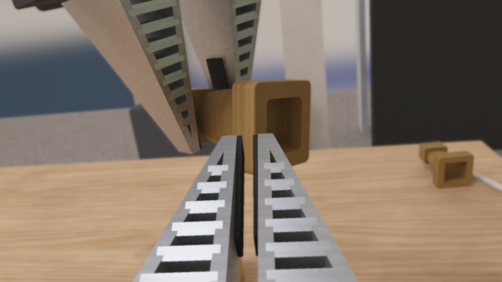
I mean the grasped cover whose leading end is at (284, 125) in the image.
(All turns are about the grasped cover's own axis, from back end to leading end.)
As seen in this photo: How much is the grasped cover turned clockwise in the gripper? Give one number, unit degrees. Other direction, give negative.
17

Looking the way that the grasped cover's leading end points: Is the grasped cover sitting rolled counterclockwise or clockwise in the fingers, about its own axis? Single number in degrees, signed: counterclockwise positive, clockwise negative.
17

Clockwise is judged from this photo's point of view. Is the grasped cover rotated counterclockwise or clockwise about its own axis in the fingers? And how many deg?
Clockwise, 17°

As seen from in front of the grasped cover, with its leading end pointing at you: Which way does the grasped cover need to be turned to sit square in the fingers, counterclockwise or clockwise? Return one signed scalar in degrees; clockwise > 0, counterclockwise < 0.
-17
